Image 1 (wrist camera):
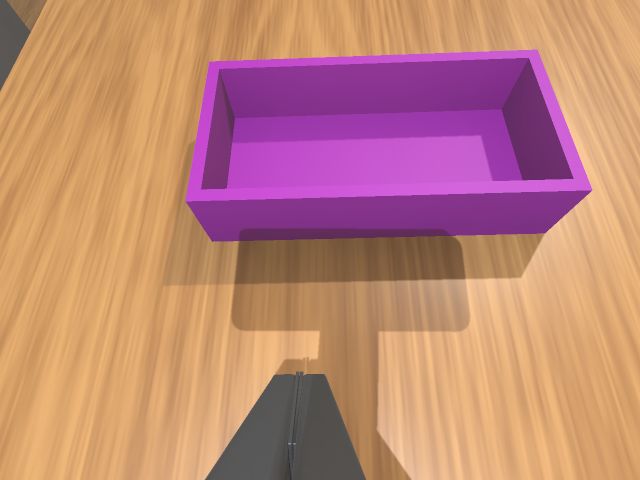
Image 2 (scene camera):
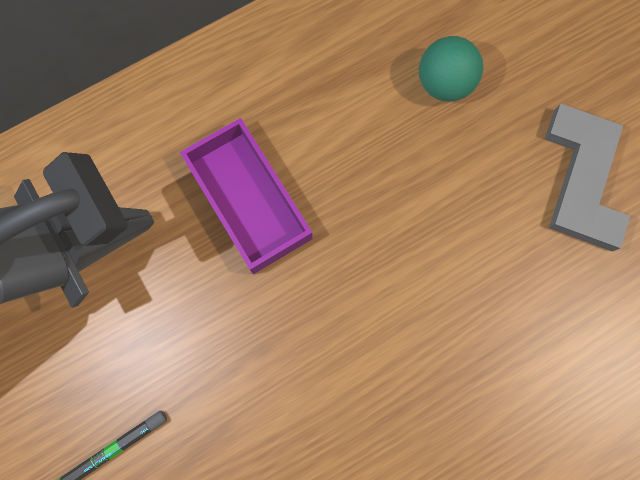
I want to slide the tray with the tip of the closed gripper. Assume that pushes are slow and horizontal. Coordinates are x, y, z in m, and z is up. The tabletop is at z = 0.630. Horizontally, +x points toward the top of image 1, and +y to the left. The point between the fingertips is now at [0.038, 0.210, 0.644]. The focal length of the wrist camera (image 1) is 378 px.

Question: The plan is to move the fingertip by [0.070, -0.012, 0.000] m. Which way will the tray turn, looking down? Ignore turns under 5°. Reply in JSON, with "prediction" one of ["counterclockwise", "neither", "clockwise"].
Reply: {"prediction": "clockwise"}

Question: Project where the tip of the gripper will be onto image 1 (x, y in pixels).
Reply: [342, 168]

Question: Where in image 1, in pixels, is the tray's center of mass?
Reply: [373, 152]
